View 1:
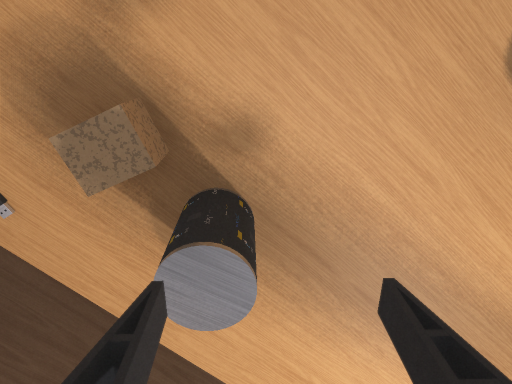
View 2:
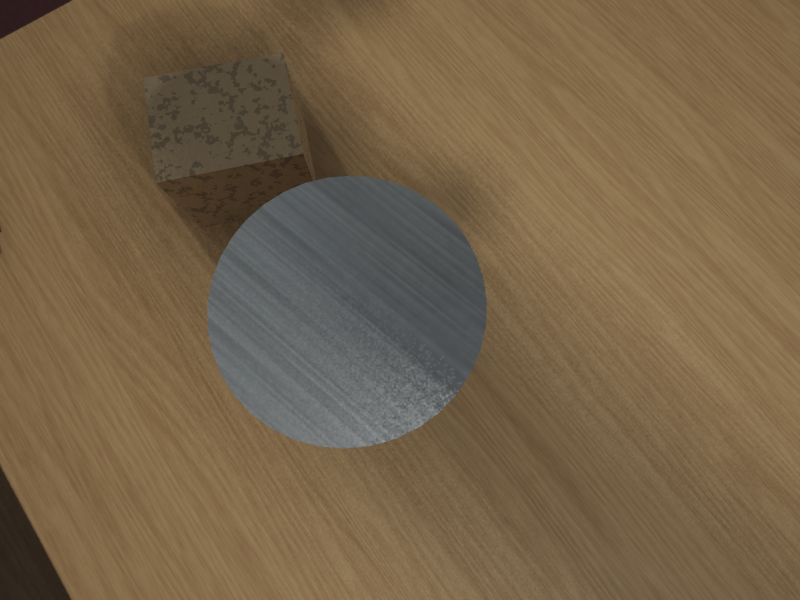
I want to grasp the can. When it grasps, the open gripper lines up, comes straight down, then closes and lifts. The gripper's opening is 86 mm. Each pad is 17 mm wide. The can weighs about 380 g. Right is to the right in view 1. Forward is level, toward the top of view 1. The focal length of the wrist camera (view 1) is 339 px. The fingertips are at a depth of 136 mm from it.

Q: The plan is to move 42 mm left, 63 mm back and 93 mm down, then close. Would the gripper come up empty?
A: No

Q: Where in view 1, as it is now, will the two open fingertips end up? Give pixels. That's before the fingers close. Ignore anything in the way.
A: [144, 285] and [264, 284]

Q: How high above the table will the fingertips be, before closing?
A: 106 mm

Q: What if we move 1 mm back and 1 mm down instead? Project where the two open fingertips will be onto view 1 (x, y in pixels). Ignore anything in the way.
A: [165, 299] and [377, 296]

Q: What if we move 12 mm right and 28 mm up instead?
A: [183, 356] and [449, 351]

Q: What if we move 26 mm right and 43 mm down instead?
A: [233, 242] and [398, 241]

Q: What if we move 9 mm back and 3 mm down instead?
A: [169, 312] and [374, 309]

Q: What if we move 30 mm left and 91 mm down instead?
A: [149, 206] and [283, 205]

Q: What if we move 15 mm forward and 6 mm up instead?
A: [157, 275] and [391, 272]

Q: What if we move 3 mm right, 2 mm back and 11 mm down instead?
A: [178, 286] and [377, 283]
